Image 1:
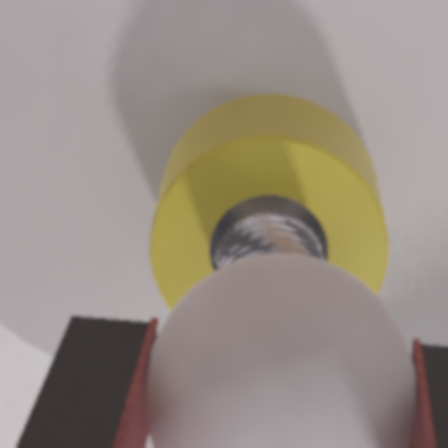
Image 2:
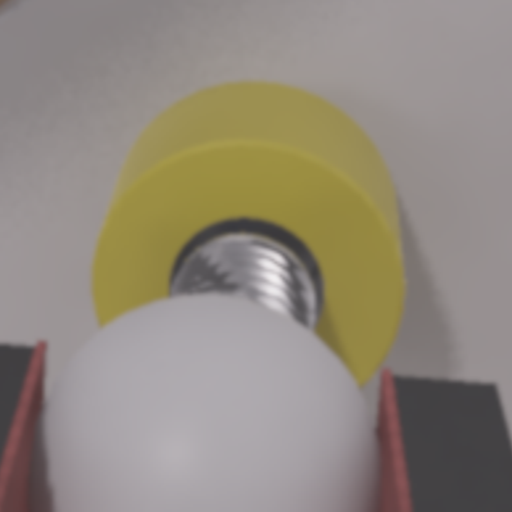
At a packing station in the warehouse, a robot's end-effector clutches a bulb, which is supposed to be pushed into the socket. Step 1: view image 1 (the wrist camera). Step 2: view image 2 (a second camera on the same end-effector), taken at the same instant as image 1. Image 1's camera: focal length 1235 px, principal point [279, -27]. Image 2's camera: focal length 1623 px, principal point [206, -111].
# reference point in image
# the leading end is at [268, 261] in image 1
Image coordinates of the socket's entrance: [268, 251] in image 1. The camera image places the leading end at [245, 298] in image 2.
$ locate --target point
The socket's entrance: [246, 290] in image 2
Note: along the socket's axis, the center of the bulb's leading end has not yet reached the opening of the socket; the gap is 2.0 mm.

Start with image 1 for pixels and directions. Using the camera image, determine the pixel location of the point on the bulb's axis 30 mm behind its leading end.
[282, 416]

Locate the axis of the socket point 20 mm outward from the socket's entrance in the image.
[266, 342]

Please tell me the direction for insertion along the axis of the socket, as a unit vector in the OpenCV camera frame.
[0.00, -0.20, 0.98]

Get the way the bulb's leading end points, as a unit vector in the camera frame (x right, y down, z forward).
[-0.05, -0.20, 0.98]

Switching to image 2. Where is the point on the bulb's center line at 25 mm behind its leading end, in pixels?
[207, 466]

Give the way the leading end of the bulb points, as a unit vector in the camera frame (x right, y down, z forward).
[0.12, -0.21, 0.97]

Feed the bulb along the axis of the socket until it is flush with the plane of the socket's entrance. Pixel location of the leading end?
[246, 287]

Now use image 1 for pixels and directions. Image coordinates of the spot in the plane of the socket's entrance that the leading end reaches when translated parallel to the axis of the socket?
[269, 253]

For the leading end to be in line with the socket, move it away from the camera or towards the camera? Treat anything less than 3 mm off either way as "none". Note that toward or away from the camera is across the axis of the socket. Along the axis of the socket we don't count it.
none

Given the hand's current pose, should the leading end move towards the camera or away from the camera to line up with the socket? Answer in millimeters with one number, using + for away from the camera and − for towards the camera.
0

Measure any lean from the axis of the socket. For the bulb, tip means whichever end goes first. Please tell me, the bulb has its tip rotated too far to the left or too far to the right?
Too far to the left.

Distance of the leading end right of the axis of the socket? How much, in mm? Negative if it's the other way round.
0

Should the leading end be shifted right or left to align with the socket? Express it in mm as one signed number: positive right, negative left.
0
